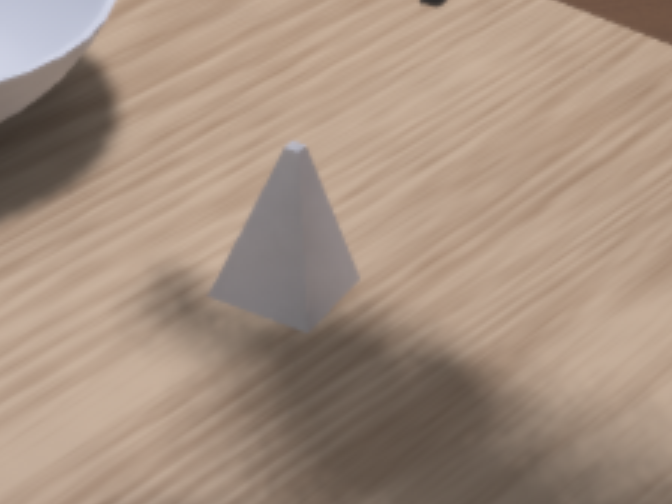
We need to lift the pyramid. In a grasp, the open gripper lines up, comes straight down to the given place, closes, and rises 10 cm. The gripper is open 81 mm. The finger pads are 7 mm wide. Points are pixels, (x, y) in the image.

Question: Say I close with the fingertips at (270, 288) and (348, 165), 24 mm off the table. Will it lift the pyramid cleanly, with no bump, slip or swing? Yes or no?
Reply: Yes
